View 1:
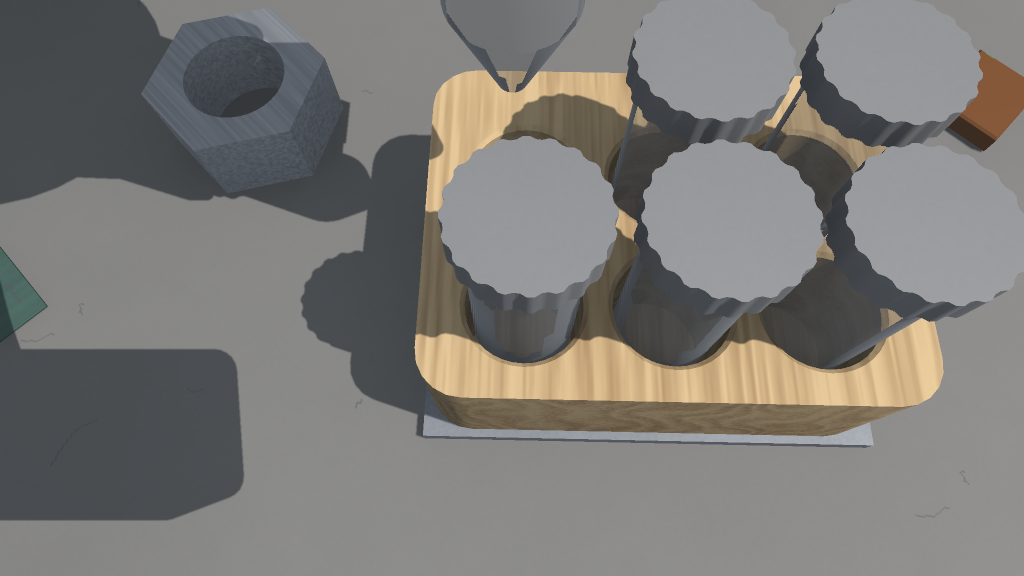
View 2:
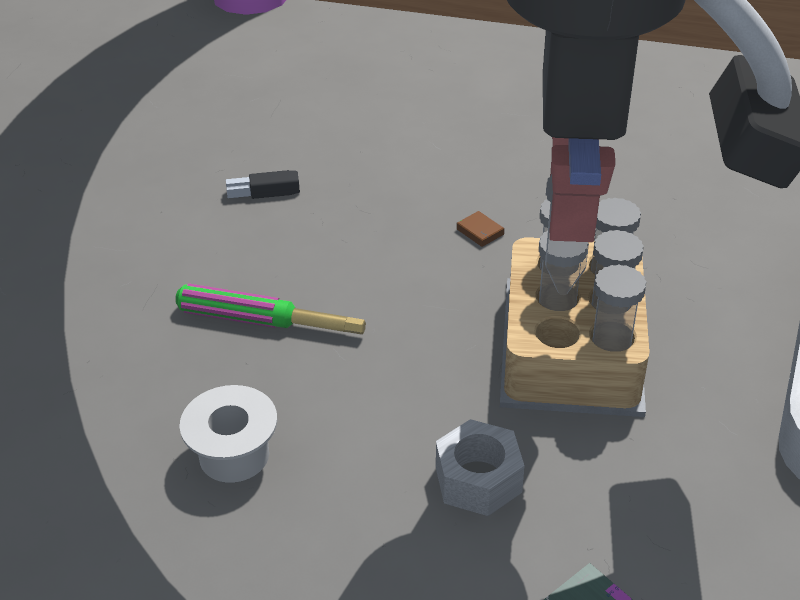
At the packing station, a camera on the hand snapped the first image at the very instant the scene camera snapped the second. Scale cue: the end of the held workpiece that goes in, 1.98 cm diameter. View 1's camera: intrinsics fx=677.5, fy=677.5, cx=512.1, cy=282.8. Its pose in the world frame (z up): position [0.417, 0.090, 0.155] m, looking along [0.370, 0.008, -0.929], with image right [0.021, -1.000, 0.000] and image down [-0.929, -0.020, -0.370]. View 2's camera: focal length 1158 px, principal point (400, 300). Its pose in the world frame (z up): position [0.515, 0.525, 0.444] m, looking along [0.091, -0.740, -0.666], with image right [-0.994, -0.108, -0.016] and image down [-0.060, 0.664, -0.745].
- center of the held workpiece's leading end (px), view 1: (512, 79)
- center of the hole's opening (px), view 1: (526, 174)
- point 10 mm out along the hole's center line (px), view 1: (527, 146)
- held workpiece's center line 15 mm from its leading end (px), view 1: (512, 10)
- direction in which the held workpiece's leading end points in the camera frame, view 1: [0.00, 0.37, 0.93]
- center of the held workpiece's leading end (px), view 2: (562, 291)
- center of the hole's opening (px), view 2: (557, 331)
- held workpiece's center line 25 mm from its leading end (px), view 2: (566, 252)
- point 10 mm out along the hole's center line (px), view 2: (559, 317)
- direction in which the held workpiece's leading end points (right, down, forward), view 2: [0.02, 0.75, 0.67]
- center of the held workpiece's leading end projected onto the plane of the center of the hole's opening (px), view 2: (558, 335)
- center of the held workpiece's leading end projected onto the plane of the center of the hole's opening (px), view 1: (512, 175)
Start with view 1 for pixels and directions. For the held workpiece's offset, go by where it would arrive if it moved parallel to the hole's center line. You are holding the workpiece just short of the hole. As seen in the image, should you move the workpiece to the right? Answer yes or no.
Yes
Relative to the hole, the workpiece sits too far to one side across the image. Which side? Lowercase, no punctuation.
left
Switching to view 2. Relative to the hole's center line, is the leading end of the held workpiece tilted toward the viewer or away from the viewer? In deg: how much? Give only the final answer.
0 deg
